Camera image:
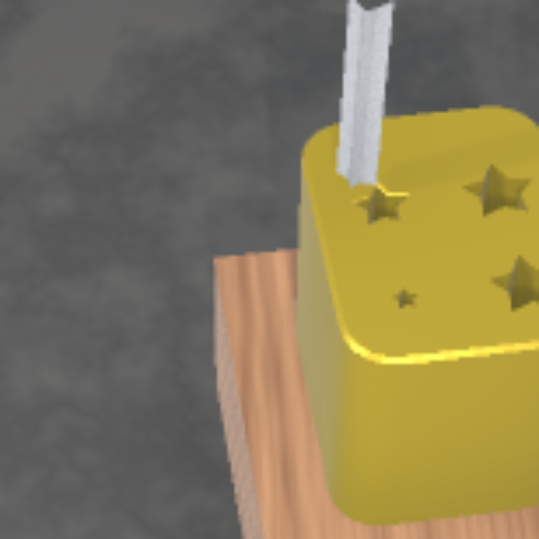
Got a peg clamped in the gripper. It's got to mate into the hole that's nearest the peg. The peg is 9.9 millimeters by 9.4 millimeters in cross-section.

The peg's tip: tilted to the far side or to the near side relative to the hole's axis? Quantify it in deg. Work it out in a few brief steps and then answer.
If it were straight, the peg would be seen about 44° from end-on
It's seen about 46° from end-on
Its rear end leans 46 - 44 = 2° to the far side, so its tip points to the near side
Answer: 2° to the near side

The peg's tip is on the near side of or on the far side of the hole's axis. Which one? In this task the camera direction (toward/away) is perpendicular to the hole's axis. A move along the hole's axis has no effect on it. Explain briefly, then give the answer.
Tip at (358, 174), hole at (381, 204)
Gap along the axis ≈ 5.5 mm
Pushed straight in, it lands at (357, 190)
Its miss has a component of 12.5 px to the far side
Scale that way ≈ 3.1 px/mm
Offset = 12.5 / 3.1 = 4.0 mm
Answer: Far side

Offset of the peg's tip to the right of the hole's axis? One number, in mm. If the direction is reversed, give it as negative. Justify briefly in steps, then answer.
Tip at (358, 174), hole at (381, 204)
Gap along the axis ≈ 5.5 mm
Pushed straight in, it lands at (357, 190)
Its miss has a component of 25.1 px left
Scale that way ≈ 4.25 px/mm
Offset = 25.1 / 4.25 = 5.9 mm
Answer: -5.9

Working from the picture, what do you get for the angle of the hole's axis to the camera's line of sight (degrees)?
43

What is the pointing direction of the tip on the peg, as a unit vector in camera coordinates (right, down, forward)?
[0.02, 0.61, 0.79]

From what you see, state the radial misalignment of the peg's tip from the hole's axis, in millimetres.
7.2
